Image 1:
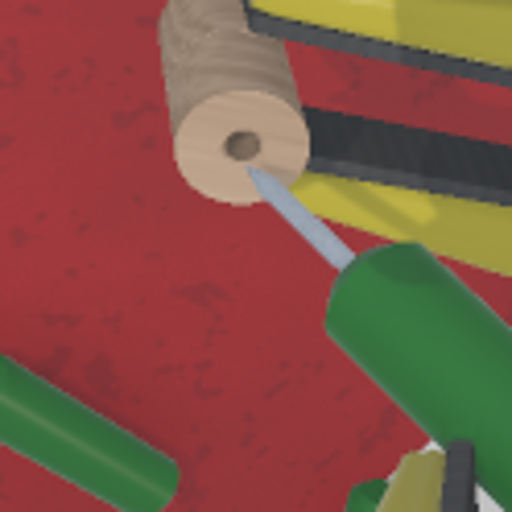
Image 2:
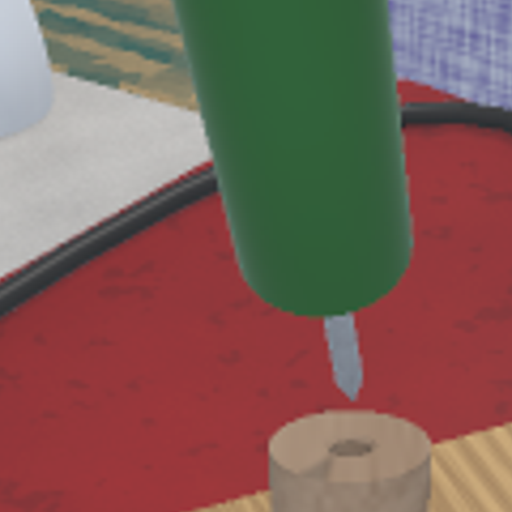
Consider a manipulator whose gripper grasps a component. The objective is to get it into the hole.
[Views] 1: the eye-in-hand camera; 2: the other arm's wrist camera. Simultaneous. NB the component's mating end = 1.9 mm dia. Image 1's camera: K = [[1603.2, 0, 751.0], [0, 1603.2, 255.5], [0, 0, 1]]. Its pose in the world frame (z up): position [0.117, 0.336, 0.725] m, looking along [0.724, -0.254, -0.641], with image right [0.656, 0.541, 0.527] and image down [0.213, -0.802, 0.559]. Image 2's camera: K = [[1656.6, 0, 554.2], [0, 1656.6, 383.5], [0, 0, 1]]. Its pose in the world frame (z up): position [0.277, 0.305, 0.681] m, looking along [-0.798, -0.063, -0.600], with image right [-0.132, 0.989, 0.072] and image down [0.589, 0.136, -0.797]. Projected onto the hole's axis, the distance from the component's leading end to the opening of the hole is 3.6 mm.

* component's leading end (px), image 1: [247, 166]
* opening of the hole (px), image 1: [243, 148]
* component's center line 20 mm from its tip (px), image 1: [396, 310]
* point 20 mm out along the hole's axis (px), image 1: [269, 271]
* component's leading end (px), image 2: [352, 399]
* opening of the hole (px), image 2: [350, 445]
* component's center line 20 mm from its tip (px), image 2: [321, 221]
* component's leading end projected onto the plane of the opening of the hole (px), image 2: [352, 444]
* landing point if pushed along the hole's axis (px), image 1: [243, 146]
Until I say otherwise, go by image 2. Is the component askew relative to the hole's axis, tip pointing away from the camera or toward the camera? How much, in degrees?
away, 33.0°
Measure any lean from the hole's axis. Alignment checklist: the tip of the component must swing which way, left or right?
left
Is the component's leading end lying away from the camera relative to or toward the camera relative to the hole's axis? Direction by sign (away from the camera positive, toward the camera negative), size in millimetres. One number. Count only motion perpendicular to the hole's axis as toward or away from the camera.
0.1
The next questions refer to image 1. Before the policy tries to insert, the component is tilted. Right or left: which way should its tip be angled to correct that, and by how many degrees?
Right, 27.2 degrees
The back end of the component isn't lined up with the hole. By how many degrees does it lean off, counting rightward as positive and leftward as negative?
+27.2°
